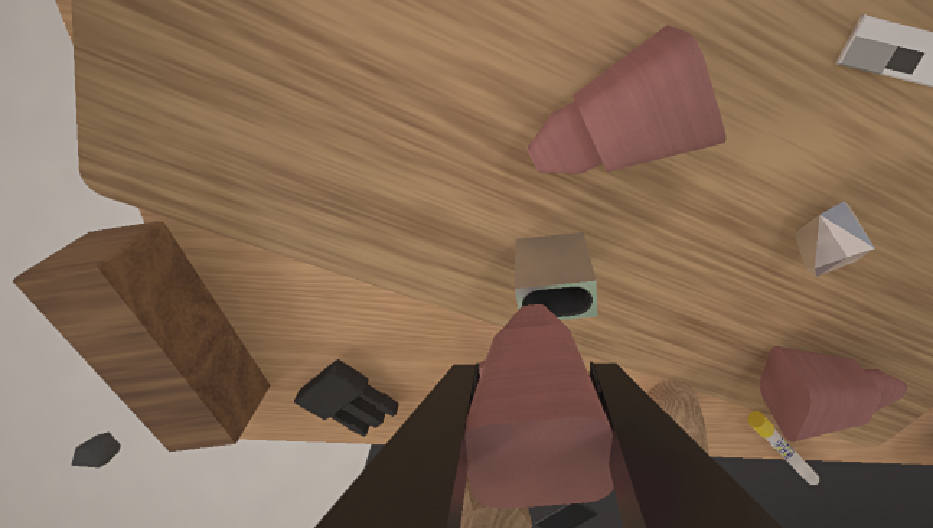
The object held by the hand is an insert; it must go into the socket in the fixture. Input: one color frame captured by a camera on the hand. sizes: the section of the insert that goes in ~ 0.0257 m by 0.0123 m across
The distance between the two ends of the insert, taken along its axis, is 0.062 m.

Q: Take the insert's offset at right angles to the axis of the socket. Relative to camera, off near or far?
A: Near
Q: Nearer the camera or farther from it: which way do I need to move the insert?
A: Farther from it.
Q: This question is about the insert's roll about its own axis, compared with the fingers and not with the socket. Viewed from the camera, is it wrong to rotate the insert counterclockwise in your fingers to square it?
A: Yes
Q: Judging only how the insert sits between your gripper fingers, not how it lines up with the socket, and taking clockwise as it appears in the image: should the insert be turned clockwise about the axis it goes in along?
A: Yes
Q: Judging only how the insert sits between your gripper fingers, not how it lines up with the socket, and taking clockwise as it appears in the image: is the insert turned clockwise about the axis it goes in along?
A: No
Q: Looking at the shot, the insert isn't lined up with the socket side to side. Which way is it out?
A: Left
